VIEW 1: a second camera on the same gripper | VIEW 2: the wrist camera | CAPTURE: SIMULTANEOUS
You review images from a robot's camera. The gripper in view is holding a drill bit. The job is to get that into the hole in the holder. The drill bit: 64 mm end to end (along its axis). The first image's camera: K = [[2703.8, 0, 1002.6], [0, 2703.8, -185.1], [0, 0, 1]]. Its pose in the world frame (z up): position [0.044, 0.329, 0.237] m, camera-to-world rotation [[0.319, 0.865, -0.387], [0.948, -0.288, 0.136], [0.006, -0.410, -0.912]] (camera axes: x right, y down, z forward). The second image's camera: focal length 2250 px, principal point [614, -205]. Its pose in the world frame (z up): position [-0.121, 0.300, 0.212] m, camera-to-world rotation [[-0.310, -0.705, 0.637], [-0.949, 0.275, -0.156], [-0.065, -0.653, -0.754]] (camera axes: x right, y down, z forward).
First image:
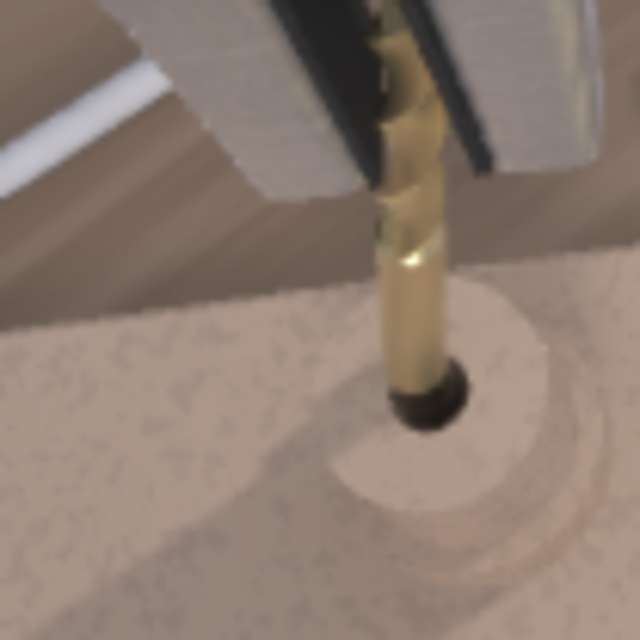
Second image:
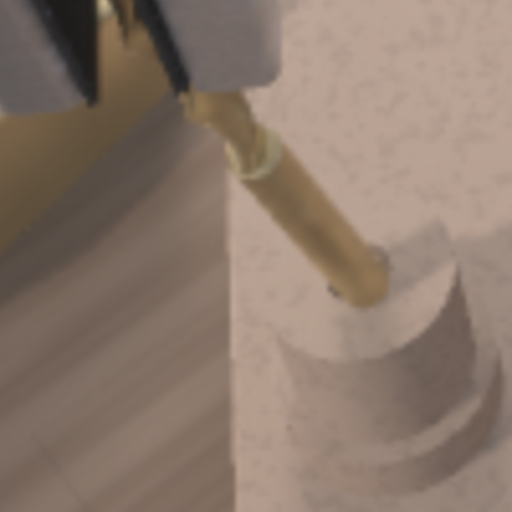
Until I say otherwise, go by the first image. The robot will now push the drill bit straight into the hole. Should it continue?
Not yet. Swing the drill bit's top 10 degrees left and 6 degrees toward the bottom of the picture, pivoting on its lower end. Move the drill bit 1.2 mm right and 1.9 mm toward the bottom of the picture. Then push it straight in.
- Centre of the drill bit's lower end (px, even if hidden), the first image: [415, 365]
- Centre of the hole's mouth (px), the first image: [429, 392]
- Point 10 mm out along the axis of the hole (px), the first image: [404, 363]
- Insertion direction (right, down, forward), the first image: [-0.01, 0.41, 0.91]
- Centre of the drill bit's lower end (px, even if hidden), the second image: [367, 286]
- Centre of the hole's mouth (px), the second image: [357, 270]
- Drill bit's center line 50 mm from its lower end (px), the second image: [150, 27]
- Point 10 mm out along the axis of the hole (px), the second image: [340, 215]
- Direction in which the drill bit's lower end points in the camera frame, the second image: [0.23, 0.56, 0.80]
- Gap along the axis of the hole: 0.5 mm
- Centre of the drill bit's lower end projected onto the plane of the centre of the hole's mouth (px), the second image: [367, 289]
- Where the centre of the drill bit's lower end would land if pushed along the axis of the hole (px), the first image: [416, 367]
